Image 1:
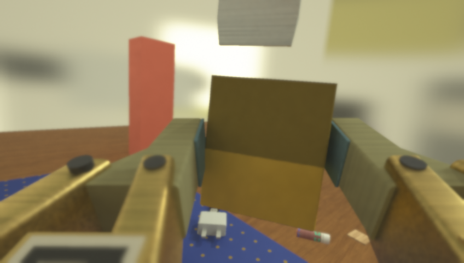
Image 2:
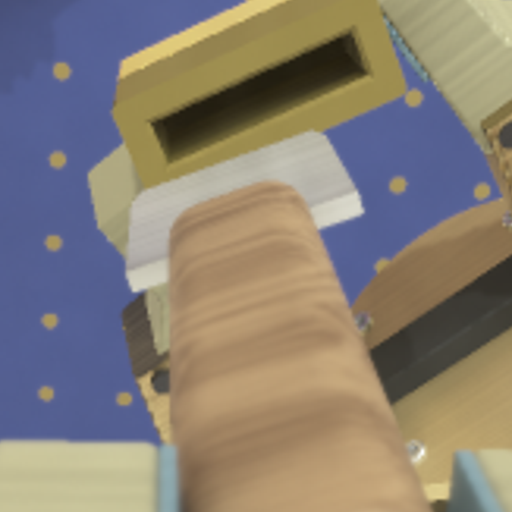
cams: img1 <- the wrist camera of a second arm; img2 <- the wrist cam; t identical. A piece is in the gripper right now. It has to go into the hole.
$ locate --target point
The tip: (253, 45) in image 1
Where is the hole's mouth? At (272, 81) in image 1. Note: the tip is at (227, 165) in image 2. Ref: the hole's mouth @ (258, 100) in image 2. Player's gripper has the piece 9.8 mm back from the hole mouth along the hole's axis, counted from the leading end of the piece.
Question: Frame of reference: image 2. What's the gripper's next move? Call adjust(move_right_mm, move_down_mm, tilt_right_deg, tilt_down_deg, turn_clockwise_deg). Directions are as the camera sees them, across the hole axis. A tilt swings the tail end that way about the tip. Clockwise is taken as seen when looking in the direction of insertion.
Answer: adjust(4.3, -6.5, 0, 0, -4)
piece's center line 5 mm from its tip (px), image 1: (255, 28)
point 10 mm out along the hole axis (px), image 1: (276, 49)
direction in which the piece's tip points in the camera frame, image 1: [-0.10, 0.99, 0.12]
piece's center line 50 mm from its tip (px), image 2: (250, 279)
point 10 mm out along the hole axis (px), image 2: (263, 114)
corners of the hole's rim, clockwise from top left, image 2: (150, 124), (352, 31), (368, 76), (168, 165)
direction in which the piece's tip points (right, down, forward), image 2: [0.03, -0.46, 0.89]
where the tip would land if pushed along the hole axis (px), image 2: (224, 149)
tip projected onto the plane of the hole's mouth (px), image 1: (249, 78)
